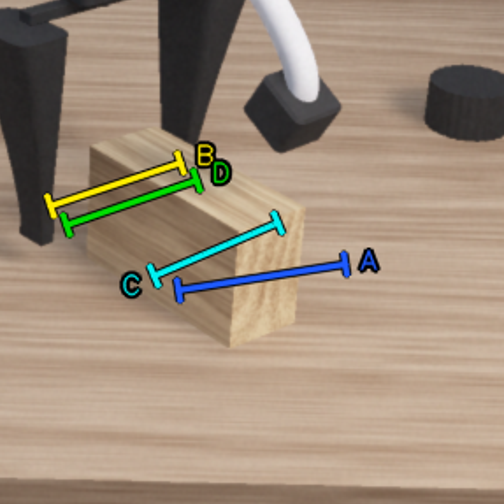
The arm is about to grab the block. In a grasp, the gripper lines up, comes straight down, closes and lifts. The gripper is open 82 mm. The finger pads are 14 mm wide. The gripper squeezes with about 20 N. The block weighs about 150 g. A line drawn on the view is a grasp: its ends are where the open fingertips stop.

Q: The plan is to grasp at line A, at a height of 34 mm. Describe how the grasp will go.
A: It slips out as the fingers close.
